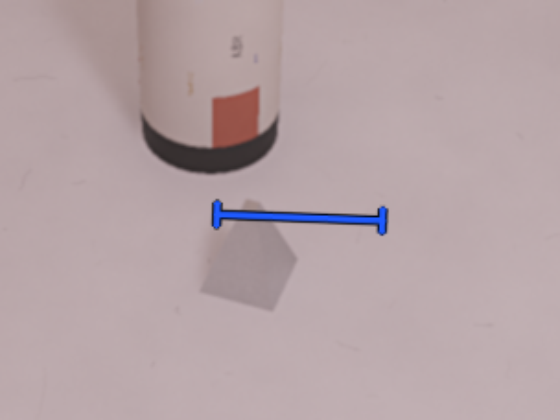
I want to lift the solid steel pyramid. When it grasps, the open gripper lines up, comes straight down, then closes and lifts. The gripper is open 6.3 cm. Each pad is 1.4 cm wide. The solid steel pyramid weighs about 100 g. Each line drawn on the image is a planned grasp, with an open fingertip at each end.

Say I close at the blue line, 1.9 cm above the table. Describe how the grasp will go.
It slips out as the fingers close.
